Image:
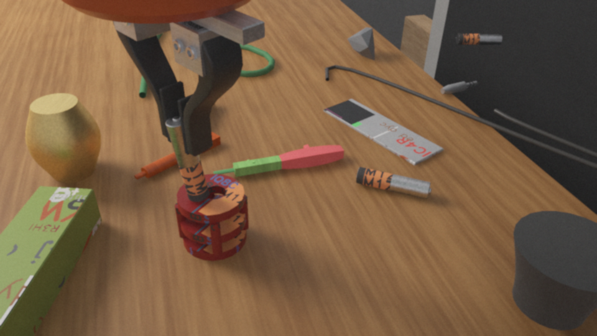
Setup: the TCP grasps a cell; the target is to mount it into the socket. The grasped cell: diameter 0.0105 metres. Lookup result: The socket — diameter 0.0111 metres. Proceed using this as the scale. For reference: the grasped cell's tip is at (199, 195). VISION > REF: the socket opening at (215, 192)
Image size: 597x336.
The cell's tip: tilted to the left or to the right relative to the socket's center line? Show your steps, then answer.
Tip at (199, 195)
30 mm back along its center line: (184, 146)
If it were straight, that would be at (192, 145)
The difference has a component of 8.3 px to the left
At about 2.21 px/mm, that's 8.3 / 2.21 = 3.8 mm
Its tail end leans asin(3.8 / 30) = 7° that way, so its tip points to the right
Final answer: right
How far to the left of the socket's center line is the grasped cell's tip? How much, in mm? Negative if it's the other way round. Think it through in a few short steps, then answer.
Tip at (199, 195), socket at (215, 192)
Gap along the axis ≈ 1.1 mm
Pushed straight in, it lands at (199, 197)
Its miss has a component of 16.3 px to the left
Scale that way ≈ 2.02 px/mm
Offset = 16.3 / 2.02 = 8.1 mm
Final answer: 8.1
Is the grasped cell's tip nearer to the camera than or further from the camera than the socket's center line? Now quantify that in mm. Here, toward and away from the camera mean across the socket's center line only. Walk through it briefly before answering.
Tip at (199, 195), socket at (215, 192)
Gap along the axis ≈ 1.1 mm
Pushed straight in, it lands at (199, 197)
Its miss has a component of 3.0 px nearer to the camera
Scale that way ≈ 1.22 px/mm
Offset = 3.0 / 1.22 = 2.5 mm
Final answer: 2.5 mm nearer
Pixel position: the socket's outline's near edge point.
(215, 199)
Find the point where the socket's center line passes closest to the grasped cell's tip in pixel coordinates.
(214, 190)
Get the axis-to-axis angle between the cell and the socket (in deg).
7
